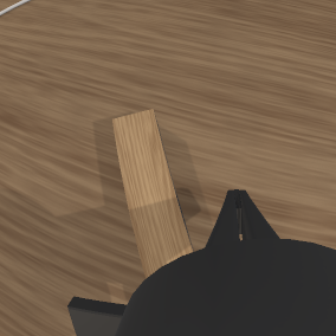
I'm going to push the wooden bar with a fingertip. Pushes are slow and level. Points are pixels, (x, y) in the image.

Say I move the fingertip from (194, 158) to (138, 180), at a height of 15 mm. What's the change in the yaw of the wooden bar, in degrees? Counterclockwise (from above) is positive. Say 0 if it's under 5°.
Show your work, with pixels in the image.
In the image, it goes mostly left.
The center of mass is at (155, 205).
The push's line passes above the center of mass.
Pushing left, above the center of mass, turns it counterclockwise.
Answer: 24
